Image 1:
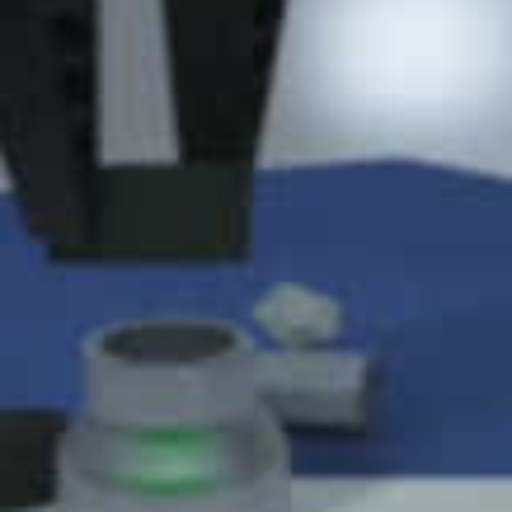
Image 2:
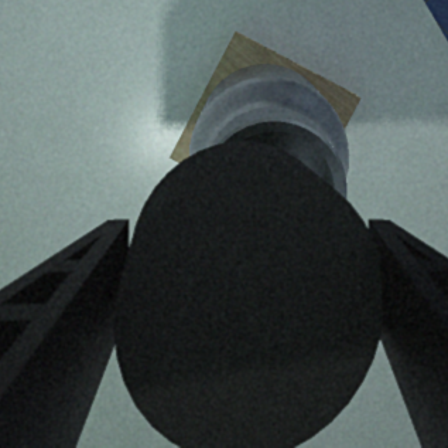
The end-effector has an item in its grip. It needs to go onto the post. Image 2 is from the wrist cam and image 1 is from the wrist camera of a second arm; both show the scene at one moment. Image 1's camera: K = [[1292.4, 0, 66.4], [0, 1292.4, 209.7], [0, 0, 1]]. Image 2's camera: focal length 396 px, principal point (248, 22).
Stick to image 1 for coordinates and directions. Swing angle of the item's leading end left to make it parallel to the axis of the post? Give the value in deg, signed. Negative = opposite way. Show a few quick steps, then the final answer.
Leading end at (148, 262)
20 mm back along its center line: (147, 170)
If it were straight, that would be at (144, 172)
The difference has a component of 2.3 px right
At about 4.61 px/mm, that's 2.3 / 4.61 = 0.5 mm
Its tail end leans asin(0.5 / 20) = 1° that way, so its leading end points left
So: -1
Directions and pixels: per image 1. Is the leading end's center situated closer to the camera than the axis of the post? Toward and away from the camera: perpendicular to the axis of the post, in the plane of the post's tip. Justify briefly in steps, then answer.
Image 1: leading end at (148, 262), post at (168, 341)
Image 2: leading end at (238, 248), post at (274, 191)
Let g be the gap along the axis, d the offset away from image 1's camera, and s the offset to the right in image 1
s ≈ -3.7 mm
In image 1 it looks 17.3 mm out along the axis: 0.95 g + 0.3 d = 17.3
In image 2 it looks -9.3 mm across the axis (right is positive): 0.84 d + 0.54 s = -9.3
Solving: g = 21.0 mm, d = -8.7 mm
So: Yes
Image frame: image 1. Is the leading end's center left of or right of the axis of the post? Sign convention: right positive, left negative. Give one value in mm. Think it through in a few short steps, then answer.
Leading end at (148, 262), post at (168, 341)
Gap along the axis ≈ 20.9 mm
Pushed straight on, it lands at (152, 353)
Its miss has a component of 16.4 px left
Scale that way ≈ 4.45 px/mm
Offset = 16.4 / 4.45 = 3.7 mm
So: -3.7
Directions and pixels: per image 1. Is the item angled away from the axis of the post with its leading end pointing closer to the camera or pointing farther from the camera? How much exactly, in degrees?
Closer, 12°
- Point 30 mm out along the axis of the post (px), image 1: (163, 212)
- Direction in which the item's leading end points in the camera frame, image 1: [0.01, 1.00, -0.01]
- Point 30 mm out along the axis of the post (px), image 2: (284, 261)
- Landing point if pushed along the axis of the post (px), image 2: (240, 202)
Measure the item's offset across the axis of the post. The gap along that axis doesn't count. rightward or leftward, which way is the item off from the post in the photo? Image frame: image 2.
leftward
